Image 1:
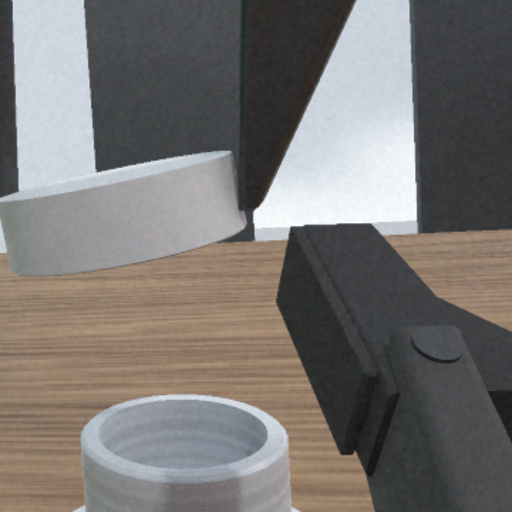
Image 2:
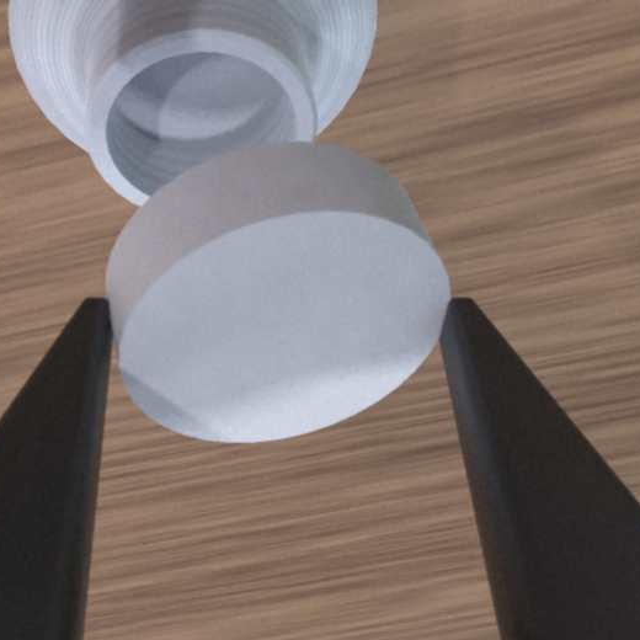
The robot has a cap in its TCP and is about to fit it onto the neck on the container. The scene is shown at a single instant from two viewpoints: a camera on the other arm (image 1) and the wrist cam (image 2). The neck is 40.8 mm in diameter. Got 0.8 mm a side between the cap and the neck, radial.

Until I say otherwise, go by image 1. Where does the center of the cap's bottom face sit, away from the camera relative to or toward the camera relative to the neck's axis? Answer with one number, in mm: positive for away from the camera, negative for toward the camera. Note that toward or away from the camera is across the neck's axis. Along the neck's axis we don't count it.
-3.1
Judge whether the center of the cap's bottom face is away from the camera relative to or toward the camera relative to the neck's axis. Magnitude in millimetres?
Toward, 3.1 mm
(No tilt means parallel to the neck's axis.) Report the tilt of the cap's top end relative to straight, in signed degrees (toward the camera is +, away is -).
-2°
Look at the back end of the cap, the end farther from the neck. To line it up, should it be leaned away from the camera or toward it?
Toward it
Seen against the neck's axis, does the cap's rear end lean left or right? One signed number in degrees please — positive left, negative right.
8
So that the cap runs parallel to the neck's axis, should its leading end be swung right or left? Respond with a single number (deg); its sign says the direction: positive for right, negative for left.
-8
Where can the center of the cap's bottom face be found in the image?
[126, 246]
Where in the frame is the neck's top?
[181, 430]
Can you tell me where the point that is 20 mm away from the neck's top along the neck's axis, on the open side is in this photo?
[175, 333]
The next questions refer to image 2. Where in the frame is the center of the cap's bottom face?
[263, 269]
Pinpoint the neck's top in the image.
[201, 135]
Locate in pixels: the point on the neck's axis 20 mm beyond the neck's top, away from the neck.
[207, 211]
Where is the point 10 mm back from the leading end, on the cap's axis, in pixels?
[280, 319]
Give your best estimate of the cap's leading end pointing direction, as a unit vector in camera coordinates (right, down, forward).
[-0.20, -0.73, 0.66]
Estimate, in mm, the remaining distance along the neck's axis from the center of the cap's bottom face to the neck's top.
38.7 mm
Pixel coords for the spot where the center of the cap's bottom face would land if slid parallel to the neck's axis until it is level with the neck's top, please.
[243, 109]
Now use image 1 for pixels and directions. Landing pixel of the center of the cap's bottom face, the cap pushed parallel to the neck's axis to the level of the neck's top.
[139, 437]
